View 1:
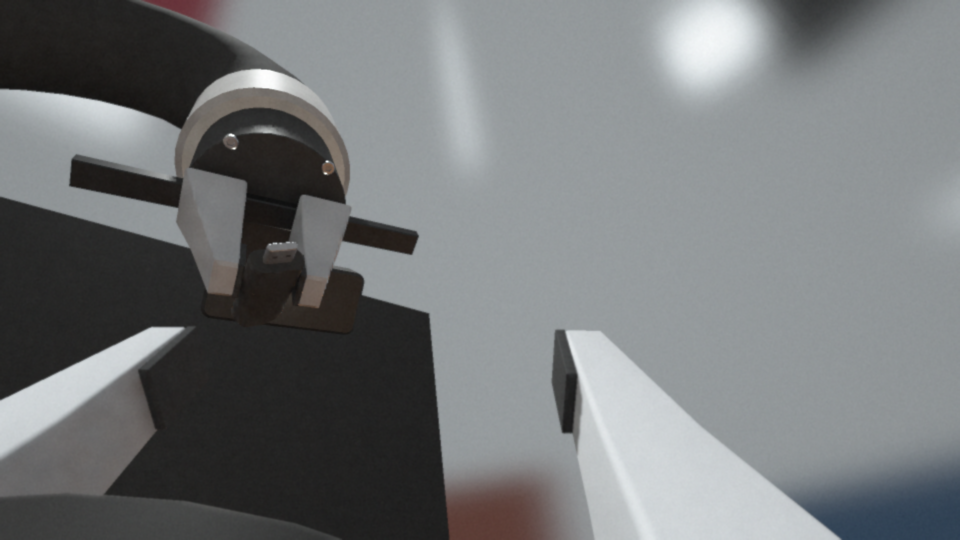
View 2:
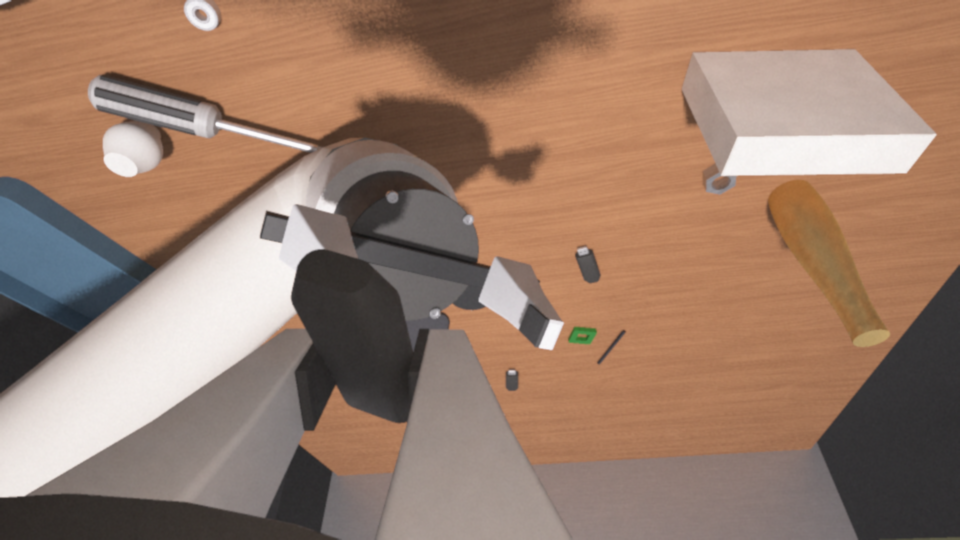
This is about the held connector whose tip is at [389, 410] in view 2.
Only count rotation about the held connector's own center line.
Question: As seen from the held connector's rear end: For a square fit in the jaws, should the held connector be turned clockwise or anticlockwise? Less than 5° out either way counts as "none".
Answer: anticlockwise
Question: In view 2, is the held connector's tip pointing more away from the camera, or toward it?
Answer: away
